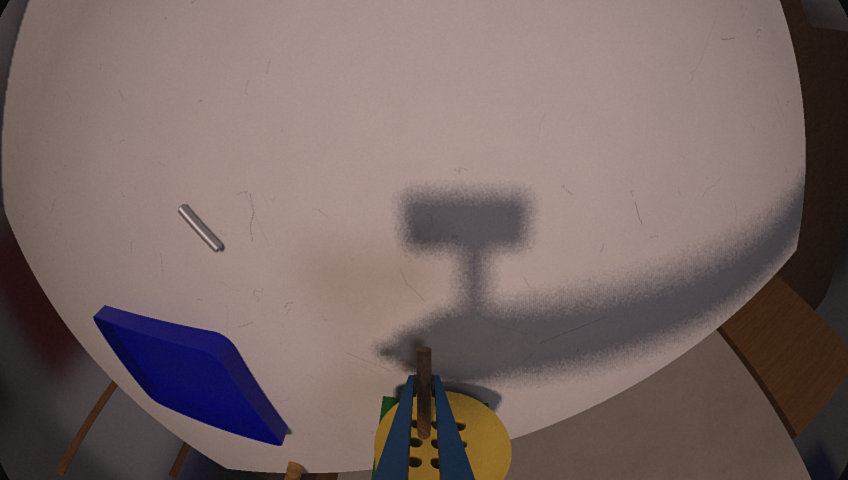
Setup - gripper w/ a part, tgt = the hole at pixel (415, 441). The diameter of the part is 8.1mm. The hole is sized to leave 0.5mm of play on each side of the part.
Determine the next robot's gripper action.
Tilt the part's tail end 11 degrees to the right and 26 degrees toward the viewer, pivoting on its leading end. Move the part 4 mm to the left and 2 mm toward the viewer. Then slide it straight in.
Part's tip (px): (424, 438)
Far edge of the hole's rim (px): (417, 435)
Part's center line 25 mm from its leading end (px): (424, 405)
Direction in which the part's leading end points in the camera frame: [0.00, 1.00, 0.00]
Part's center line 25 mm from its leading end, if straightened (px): (429, 420)
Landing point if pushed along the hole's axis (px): (423, 439)
